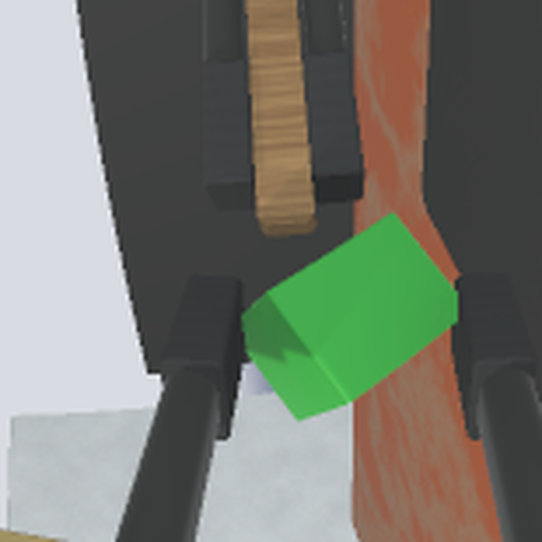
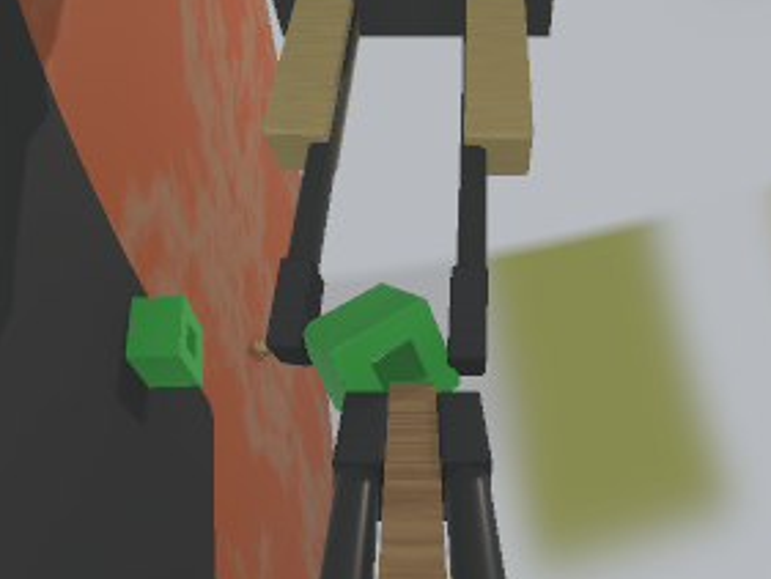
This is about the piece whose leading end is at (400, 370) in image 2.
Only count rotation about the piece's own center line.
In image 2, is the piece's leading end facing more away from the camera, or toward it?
Toward
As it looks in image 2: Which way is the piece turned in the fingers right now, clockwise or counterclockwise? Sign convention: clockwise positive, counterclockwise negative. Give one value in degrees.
-25
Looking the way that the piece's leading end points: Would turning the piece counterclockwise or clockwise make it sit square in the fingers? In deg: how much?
25° counterclockwise
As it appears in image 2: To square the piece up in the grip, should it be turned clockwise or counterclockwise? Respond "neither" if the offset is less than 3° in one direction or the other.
Clockwise
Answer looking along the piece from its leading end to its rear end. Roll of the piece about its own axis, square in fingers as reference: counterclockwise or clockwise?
Counterclockwise
